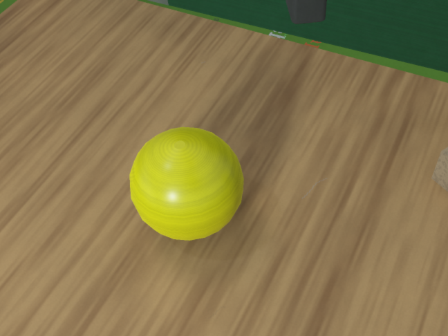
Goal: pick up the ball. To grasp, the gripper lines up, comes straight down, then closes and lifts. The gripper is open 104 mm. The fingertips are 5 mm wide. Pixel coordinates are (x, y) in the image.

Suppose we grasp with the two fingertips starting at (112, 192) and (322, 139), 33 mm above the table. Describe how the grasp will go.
It's held firmly, and lifts cleanly.
